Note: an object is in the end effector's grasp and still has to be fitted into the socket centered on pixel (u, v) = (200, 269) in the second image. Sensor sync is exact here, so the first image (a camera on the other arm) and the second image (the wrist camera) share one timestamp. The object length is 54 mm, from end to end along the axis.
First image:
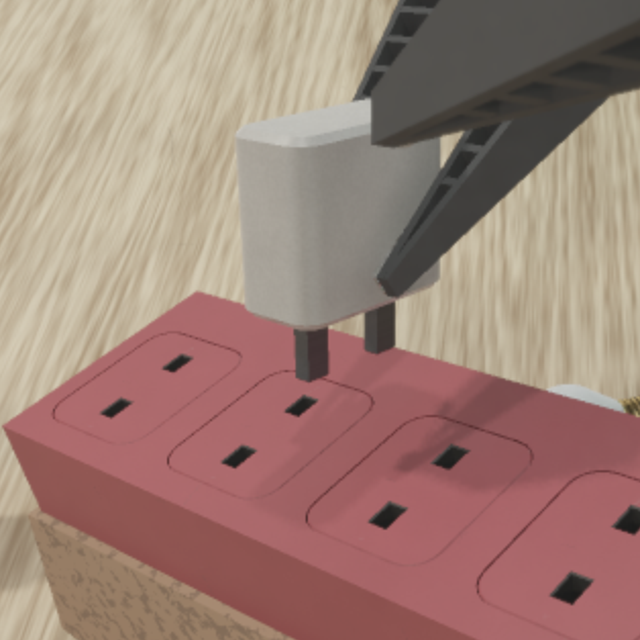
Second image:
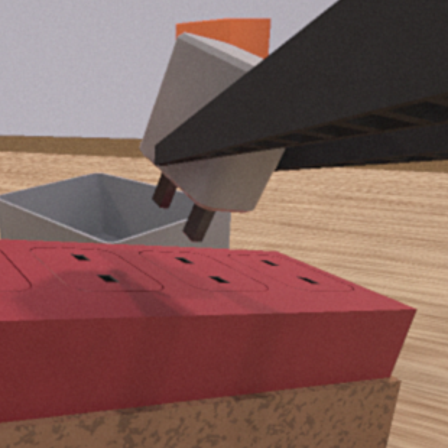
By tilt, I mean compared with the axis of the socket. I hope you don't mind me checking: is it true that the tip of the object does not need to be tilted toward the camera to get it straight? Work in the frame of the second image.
No
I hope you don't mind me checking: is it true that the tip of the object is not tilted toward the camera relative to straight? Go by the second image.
Yes
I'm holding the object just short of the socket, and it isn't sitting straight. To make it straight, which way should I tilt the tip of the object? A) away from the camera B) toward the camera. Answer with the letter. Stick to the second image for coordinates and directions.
B
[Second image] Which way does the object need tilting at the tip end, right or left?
Right
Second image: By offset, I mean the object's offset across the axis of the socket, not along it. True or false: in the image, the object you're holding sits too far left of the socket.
True
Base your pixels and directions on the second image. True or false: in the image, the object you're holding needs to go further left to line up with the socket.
False
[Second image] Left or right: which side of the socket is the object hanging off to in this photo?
left
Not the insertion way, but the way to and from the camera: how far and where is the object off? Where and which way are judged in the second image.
21.3 mm too close to the camera
